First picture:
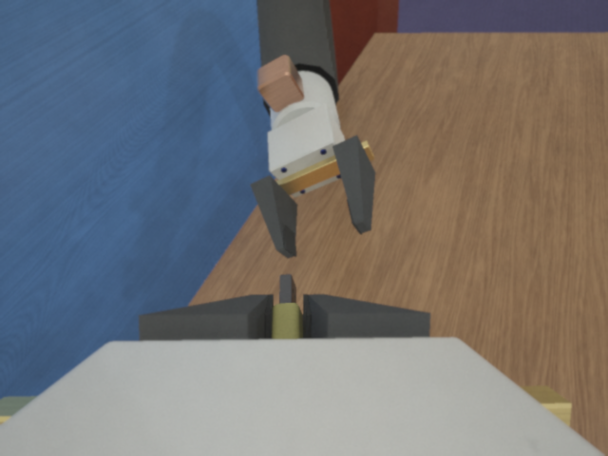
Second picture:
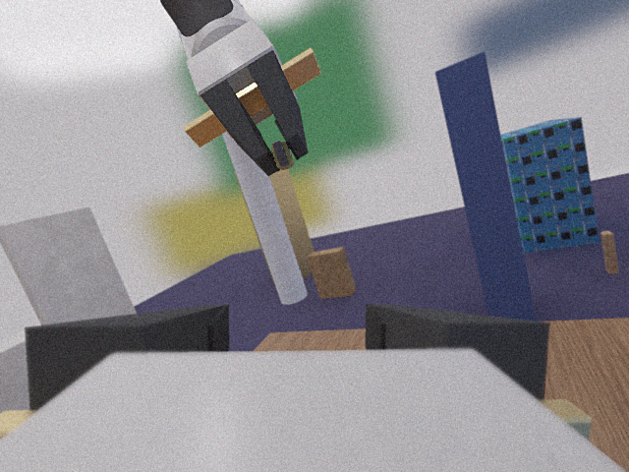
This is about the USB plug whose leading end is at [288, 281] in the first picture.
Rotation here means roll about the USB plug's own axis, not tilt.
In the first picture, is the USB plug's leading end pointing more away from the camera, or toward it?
away
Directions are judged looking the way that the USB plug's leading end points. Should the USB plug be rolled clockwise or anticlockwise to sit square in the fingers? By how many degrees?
clockwise, 11°
